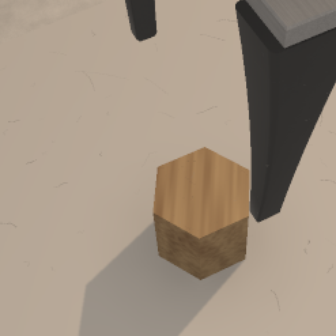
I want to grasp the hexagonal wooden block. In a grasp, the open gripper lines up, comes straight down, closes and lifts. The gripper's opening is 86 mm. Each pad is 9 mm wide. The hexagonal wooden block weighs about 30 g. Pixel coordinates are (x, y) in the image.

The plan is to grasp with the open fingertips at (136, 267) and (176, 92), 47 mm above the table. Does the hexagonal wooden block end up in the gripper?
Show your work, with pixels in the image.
Way in: clear.
Between the pads: nothing. They close 9 mm short of it.
Answer: No.
